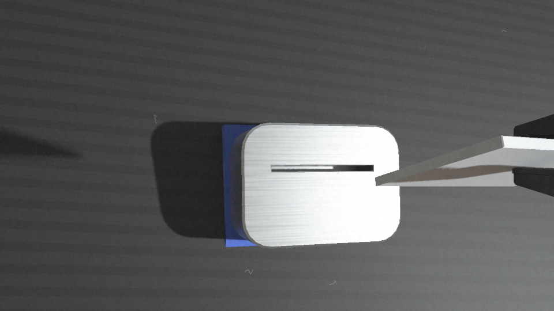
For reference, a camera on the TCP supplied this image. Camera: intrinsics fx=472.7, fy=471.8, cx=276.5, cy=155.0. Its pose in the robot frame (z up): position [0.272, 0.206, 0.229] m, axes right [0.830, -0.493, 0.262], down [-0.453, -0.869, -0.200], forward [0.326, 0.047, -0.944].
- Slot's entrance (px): (324, 168)
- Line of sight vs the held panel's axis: 46.8°
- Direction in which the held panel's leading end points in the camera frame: [-0.43, 0.24, 0.87]
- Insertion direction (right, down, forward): [-0.27, 0.06, 0.96]
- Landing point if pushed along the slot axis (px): (323, 182)
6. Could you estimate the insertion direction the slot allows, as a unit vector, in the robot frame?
[0.07, 0.13, -0.99]
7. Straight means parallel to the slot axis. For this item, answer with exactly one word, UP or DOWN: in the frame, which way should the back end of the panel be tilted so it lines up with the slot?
DOWN
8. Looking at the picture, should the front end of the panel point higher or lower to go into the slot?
higher
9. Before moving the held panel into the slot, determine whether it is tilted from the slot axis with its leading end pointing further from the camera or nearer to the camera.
Nearer
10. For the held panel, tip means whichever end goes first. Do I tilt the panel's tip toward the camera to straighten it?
No.
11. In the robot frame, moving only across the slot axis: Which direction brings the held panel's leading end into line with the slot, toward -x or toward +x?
+x
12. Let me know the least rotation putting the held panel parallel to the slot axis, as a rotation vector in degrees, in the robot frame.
[5, -14, -1]
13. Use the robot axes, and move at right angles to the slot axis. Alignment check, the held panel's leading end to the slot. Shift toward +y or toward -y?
+y
